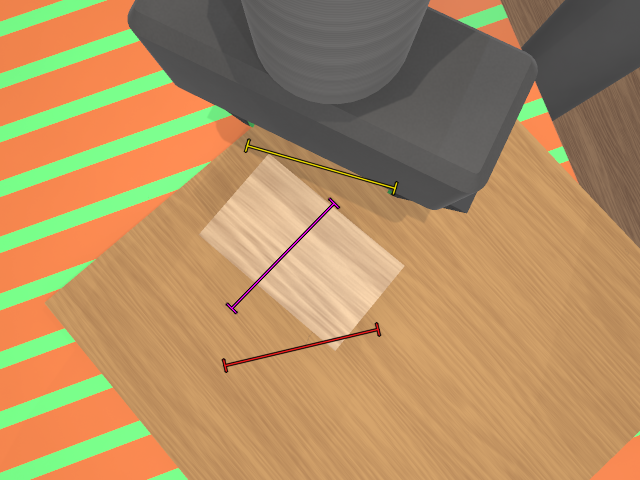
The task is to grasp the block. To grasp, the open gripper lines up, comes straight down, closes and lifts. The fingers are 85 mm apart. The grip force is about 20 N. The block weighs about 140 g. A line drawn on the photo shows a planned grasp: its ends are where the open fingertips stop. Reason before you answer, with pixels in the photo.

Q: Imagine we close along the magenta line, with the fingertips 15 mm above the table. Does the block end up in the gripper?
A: Open fingertips: (231, 308) and (334, 203)
Way in: clear.
The fingers overlap it by 42 mm from their tips.
Width at the pads: 51 mm
Once gripped, the pads press on it head-on.
Weight: about 140 g
Center of mass: (304, 252), 8 mm horizontally from the middle of where it's gripped
The pads can hold that.
Answer: Yes
